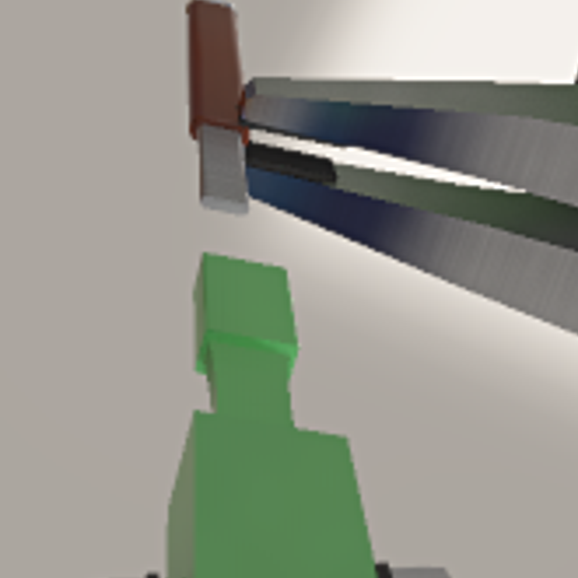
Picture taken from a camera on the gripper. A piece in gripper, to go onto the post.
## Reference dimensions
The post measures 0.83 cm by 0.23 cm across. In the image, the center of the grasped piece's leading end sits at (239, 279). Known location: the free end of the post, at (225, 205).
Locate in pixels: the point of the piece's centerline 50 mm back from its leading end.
(257, 487)
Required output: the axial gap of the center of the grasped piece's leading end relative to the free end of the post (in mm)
25.1 mm
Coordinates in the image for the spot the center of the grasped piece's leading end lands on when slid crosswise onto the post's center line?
(230, 278)
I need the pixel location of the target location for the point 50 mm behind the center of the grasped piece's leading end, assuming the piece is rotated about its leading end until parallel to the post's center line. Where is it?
(257, 487)
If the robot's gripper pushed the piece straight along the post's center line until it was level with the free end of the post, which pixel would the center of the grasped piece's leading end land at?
(233, 207)
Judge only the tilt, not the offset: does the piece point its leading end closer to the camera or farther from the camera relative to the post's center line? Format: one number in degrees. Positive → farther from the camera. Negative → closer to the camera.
0
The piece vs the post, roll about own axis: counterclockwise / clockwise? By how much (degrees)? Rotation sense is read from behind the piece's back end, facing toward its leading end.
Counterclockwise, 1°
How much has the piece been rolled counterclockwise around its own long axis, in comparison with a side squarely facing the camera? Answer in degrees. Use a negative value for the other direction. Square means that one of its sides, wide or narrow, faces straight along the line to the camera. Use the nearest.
-18
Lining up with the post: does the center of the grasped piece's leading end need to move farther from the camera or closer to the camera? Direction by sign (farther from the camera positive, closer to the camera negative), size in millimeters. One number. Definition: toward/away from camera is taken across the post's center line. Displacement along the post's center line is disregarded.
-0.3
